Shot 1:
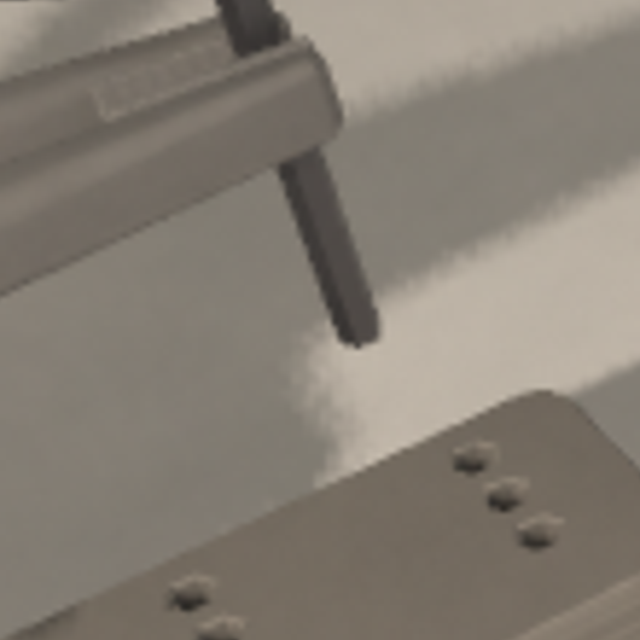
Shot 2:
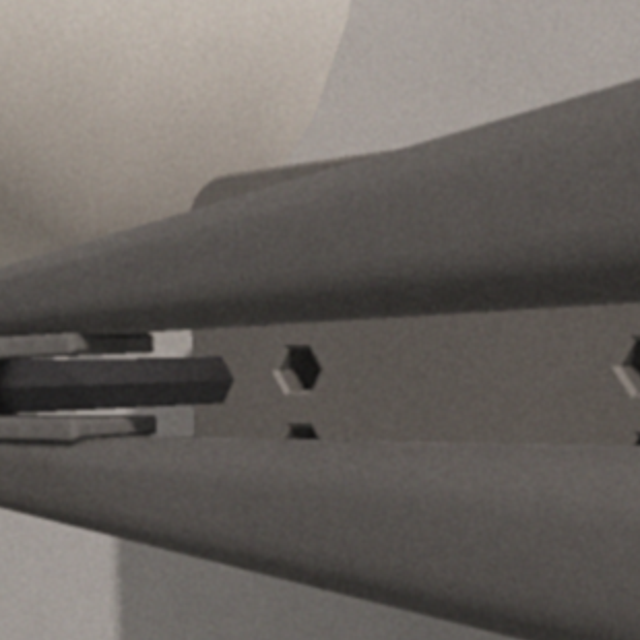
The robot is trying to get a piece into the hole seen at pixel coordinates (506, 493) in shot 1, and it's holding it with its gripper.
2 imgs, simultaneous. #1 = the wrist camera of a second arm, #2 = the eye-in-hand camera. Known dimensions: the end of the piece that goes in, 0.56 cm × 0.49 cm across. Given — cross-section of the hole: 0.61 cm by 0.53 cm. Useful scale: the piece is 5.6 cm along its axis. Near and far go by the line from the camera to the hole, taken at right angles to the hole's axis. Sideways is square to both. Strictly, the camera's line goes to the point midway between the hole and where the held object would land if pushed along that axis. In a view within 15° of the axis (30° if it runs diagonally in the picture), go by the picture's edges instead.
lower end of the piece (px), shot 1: [361, 336]
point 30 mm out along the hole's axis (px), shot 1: [444, 313]
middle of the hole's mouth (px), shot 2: [297, 370]
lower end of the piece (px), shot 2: [213, 380]
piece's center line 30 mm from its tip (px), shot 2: [4, 387]
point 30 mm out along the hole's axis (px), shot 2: [144, 377]
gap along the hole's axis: 31.8 mm
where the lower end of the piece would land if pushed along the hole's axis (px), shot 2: [374, 371]
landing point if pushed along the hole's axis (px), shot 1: [434, 527]

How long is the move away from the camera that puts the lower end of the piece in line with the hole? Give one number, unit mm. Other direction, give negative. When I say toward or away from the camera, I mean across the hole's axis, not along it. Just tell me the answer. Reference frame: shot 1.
2.1

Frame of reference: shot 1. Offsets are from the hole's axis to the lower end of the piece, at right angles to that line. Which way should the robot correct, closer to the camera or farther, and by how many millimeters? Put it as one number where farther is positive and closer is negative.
+2.1 mm

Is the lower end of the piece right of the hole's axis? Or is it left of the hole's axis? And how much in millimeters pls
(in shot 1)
left, 10.2 mm

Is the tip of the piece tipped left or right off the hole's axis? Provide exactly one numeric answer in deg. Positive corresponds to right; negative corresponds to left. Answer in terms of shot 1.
-1

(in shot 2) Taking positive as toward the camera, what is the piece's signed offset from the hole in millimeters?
+10.4 mm

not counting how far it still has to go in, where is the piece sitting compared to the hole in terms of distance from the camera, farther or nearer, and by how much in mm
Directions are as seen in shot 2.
nearer, 10.4 mm

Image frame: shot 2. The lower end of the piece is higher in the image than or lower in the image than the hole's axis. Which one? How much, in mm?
lower, 0.6 mm

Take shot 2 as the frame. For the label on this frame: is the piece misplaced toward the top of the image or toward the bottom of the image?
Bottom
